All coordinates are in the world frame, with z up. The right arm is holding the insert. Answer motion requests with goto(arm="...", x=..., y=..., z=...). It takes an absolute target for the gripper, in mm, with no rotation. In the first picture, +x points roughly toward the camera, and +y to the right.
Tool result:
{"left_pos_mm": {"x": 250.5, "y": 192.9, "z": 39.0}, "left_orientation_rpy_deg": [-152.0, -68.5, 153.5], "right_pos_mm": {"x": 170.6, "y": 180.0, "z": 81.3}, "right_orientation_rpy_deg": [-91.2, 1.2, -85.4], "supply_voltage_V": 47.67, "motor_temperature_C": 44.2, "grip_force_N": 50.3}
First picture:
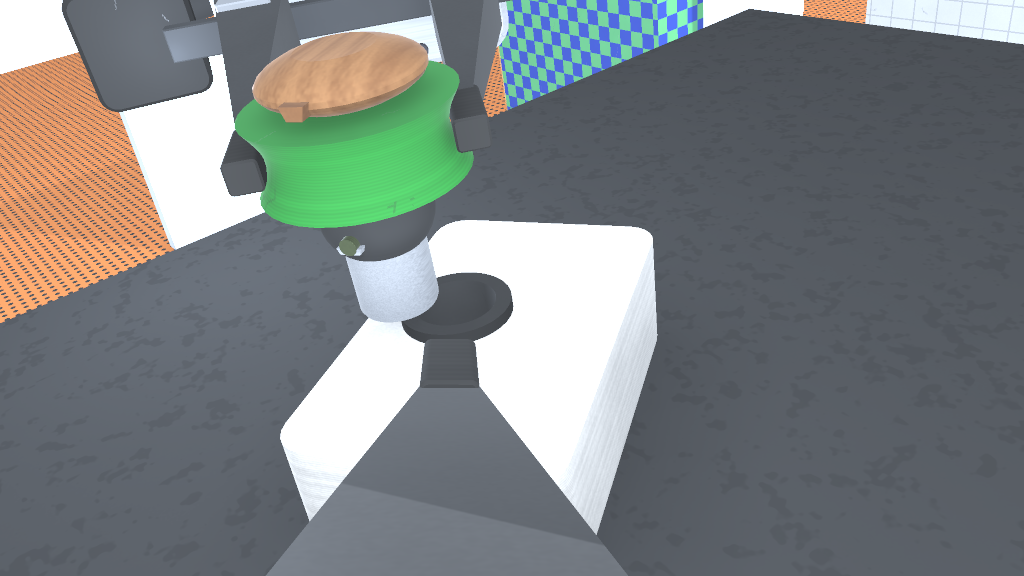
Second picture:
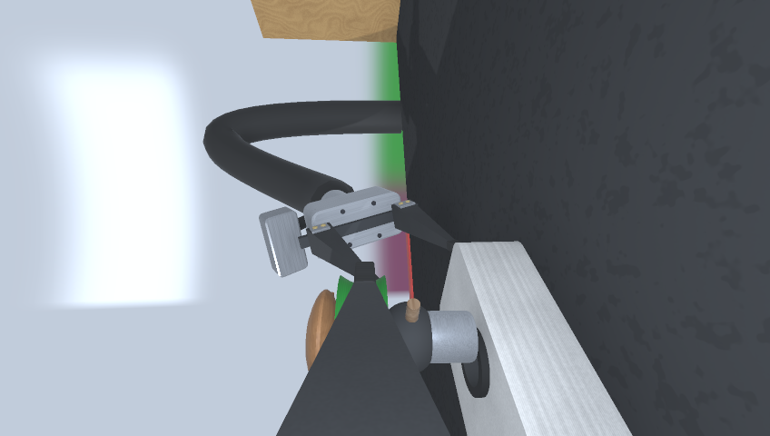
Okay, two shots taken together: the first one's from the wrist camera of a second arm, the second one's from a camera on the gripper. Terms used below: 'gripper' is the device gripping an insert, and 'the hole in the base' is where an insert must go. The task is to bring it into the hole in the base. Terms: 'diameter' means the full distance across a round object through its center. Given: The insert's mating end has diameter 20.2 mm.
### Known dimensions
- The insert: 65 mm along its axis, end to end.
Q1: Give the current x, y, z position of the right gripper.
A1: {"x": 170.6, "y": 180.0, "z": 81.3}

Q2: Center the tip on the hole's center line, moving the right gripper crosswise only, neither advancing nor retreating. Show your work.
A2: Now at {"x": 170.6, "y": 180.0, "z": 81.3}
Move by {"x": 1.8, "y": 13.8, "z": 0.0}
x: 170.6 + 1.8 = 172.4
y: 180.0 + 13.8 = 193.8
z: 81.3 + 0.0 = 81.3
So: goto(arm="right", x=172.4, y=193.8, z=81.3)

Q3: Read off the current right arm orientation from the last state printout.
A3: [-91.2, 1.2, -85.4]
